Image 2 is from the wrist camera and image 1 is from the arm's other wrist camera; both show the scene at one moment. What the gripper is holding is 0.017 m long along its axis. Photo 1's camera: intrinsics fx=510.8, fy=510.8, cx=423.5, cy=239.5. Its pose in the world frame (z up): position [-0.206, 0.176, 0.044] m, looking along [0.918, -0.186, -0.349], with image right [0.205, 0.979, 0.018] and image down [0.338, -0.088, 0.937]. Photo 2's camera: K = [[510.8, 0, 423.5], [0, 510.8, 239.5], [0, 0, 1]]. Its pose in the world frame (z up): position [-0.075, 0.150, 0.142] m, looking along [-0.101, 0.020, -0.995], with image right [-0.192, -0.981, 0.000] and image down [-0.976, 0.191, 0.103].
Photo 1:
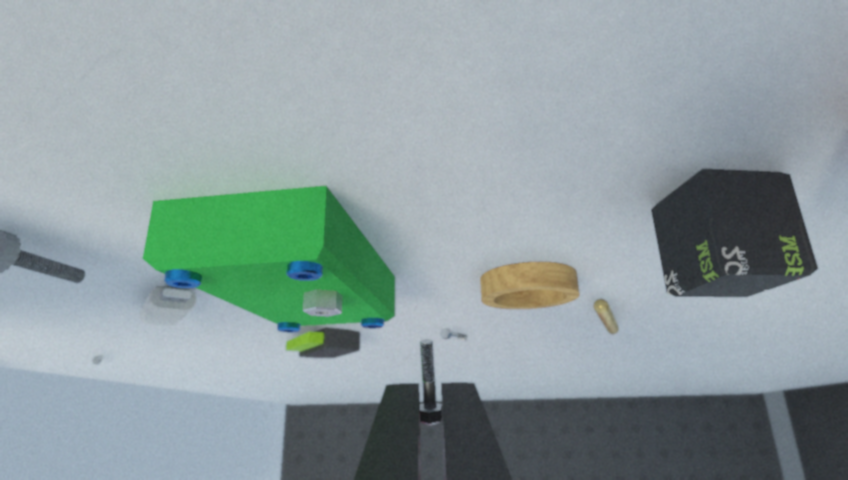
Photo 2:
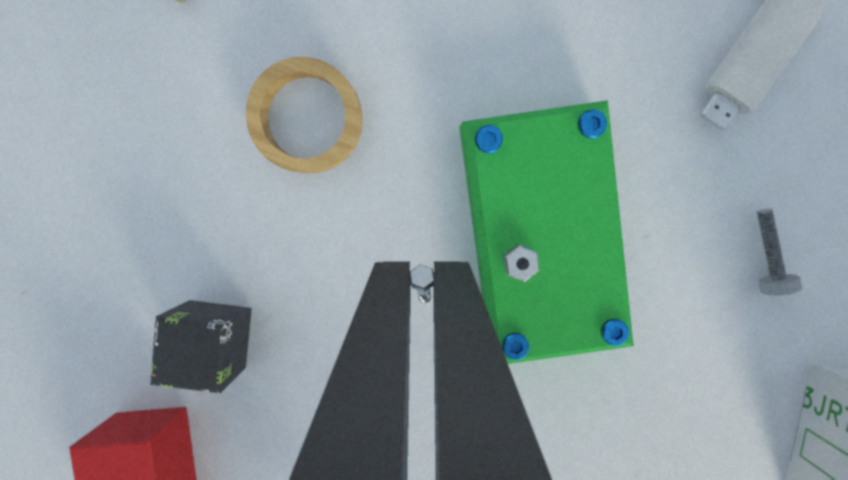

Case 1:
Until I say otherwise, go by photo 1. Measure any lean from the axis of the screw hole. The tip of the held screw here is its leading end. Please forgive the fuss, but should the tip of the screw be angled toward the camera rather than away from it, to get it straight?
No

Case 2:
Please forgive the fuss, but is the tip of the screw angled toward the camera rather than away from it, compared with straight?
Yes

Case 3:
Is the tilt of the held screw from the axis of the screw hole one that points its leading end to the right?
no

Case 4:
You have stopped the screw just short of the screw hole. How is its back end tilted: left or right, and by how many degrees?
Right, 4.9°

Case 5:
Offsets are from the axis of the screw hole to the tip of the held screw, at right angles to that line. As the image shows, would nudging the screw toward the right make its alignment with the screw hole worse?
Yes

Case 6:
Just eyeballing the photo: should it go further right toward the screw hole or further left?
It should go further left.

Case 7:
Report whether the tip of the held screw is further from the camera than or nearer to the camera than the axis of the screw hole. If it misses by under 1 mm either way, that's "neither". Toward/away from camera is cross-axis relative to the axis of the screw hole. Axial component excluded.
nearer

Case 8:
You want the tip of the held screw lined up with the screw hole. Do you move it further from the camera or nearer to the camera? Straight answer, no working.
further
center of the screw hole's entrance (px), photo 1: (322, 312)
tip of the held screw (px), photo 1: (426, 341)
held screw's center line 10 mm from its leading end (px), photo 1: (429, 386)
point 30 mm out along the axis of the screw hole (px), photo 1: (315, 454)
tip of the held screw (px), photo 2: (425, 297)
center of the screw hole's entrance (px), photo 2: (522, 263)
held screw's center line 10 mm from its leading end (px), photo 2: (423, 286)
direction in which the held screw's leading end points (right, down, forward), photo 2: [0.04, 0.35, 0.94]
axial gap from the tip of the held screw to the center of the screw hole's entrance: 8.0 mm
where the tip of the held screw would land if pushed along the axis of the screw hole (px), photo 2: (424, 290)
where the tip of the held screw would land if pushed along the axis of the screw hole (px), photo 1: (425, 304)

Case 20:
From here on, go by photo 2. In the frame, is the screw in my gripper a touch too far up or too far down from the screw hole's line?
down

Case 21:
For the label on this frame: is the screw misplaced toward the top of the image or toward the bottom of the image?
Bottom

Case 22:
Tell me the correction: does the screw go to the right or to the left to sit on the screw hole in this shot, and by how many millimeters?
To the right, 23.8 millimeters

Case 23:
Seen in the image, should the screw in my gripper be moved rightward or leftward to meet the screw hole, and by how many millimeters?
Rightward, 23.8 mm
